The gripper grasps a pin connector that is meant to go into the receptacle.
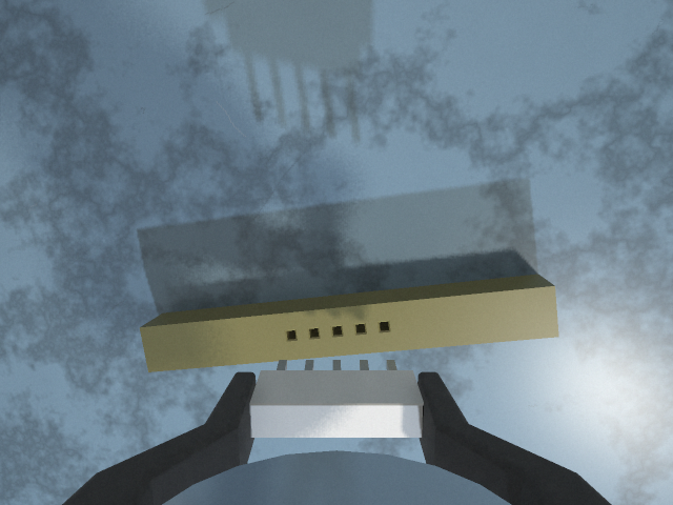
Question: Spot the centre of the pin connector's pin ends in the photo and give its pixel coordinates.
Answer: (336, 363)
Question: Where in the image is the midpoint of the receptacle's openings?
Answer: (336, 331)
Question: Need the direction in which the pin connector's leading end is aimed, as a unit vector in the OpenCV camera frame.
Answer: [0.00, -0.21, 0.98]
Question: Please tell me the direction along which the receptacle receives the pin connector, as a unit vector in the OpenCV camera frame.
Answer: [0.12, -0.15, 0.98]
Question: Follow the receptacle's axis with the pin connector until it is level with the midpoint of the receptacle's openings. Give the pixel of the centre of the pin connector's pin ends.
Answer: (343, 340)
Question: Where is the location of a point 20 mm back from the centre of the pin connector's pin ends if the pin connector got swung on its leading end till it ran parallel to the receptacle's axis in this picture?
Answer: (327, 394)
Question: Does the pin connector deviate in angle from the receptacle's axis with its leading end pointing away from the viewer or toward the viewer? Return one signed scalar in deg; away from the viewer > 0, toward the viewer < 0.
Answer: -1.1
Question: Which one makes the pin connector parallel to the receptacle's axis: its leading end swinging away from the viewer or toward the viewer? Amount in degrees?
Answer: Away, 1.1°
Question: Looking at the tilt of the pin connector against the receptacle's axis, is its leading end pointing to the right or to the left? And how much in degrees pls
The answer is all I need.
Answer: Left, 7.4°
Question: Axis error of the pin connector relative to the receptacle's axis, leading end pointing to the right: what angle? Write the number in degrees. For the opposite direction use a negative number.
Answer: -7.4
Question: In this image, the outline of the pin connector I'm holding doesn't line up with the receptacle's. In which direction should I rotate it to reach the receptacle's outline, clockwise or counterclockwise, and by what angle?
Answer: Counterclockwise, 8.0°.
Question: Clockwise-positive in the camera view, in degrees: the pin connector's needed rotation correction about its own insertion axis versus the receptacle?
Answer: -8.0°
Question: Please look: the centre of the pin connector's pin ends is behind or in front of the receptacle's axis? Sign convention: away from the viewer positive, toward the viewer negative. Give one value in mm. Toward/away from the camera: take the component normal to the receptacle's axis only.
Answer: 2
